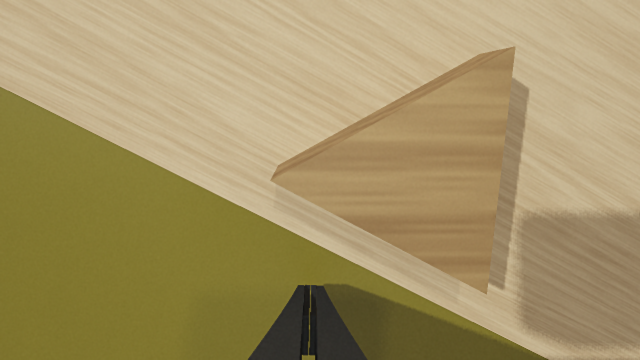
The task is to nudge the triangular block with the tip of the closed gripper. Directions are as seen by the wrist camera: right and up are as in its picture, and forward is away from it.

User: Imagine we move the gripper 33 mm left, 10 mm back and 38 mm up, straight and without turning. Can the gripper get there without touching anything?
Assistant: Yes

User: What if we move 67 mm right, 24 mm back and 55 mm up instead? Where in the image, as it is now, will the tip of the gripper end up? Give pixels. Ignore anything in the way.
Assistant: (562, 121)

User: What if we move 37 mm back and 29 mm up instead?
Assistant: (306, 226)
